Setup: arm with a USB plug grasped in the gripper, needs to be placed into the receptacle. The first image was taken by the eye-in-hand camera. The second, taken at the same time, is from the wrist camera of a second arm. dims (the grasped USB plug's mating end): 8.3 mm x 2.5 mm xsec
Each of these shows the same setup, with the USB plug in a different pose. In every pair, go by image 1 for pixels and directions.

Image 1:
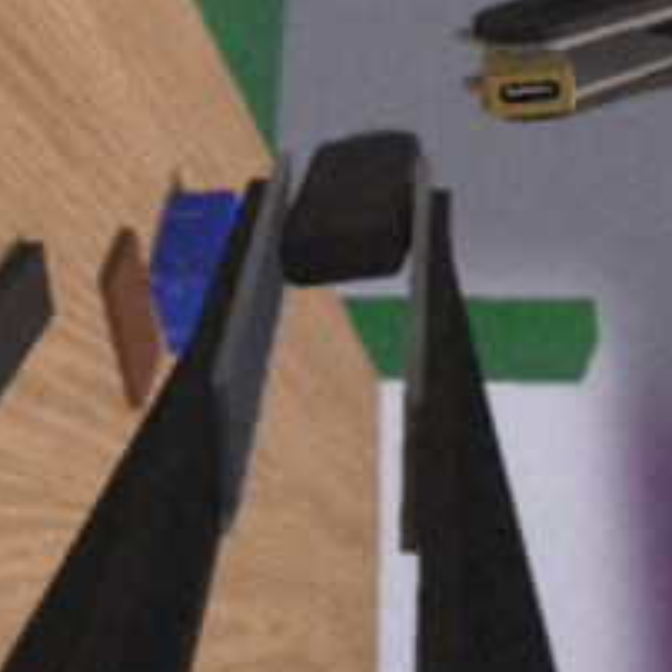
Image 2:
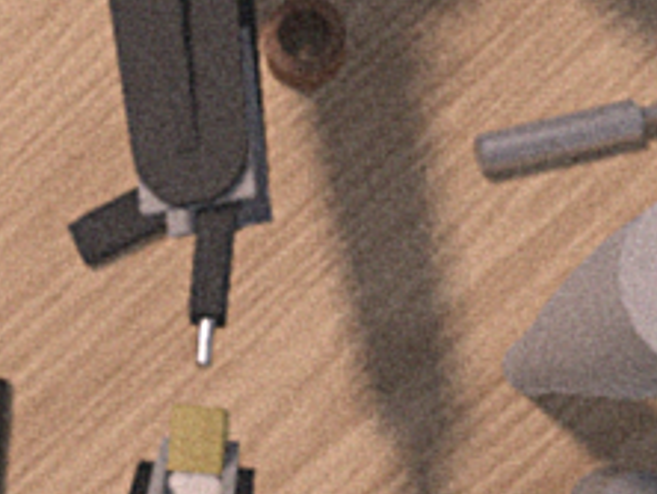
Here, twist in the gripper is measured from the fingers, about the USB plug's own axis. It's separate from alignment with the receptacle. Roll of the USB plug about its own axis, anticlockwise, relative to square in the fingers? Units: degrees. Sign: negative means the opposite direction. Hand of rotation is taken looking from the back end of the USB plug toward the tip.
13
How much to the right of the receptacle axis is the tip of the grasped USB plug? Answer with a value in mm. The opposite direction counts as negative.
-22.2
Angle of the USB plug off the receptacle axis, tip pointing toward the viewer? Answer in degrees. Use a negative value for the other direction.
-2

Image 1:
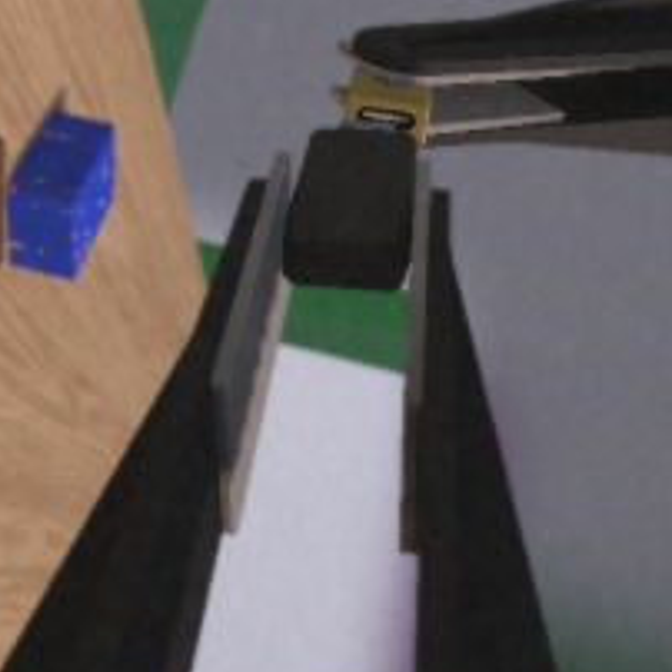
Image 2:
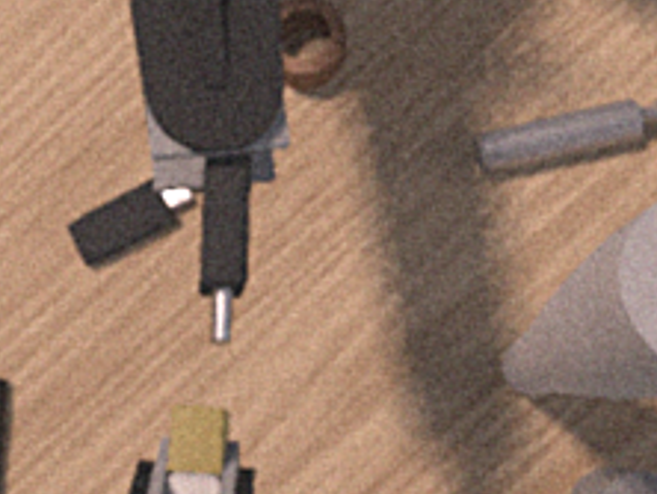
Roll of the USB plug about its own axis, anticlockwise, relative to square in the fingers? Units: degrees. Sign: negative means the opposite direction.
0
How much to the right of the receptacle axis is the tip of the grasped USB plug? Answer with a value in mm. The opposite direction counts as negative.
-2.4
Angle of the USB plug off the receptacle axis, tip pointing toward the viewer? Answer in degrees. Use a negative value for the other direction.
1
